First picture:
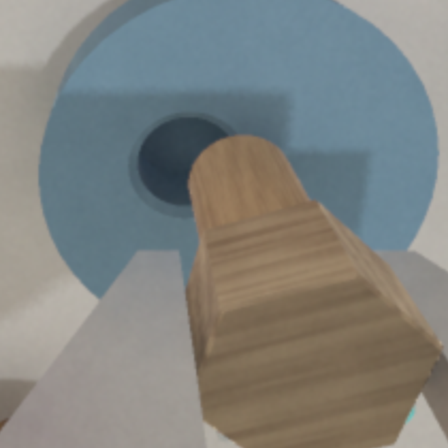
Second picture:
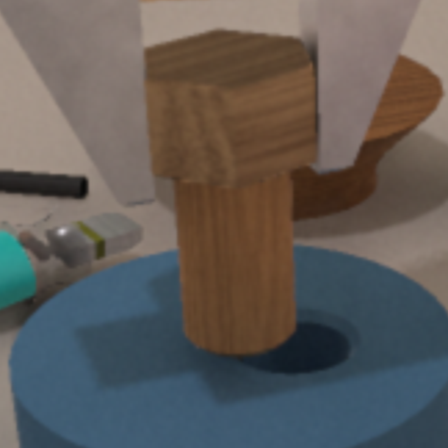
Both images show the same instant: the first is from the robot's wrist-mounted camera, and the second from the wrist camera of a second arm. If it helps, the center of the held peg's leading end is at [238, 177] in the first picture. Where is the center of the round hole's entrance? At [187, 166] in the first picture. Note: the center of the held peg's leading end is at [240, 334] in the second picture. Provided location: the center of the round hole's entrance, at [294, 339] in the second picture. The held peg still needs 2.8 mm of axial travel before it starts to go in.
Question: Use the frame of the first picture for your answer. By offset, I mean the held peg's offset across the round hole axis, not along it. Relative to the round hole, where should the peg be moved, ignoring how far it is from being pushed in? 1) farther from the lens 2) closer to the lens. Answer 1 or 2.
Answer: 2
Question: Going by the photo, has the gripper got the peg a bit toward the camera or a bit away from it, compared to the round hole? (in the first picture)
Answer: A bit away from the camera, 3.9 mm.
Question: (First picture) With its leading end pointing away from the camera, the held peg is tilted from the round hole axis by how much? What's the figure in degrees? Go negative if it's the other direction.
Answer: 0
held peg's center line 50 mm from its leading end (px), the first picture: [306, 363]
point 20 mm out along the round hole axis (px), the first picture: [198, 218]
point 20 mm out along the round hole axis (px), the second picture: [291, 242]
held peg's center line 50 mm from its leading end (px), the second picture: [226, 74]
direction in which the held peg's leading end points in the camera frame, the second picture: [0.03, 0.89, 0.46]
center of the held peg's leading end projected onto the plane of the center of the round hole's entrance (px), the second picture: [241, 348]
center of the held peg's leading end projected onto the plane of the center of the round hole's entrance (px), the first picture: [236, 171]
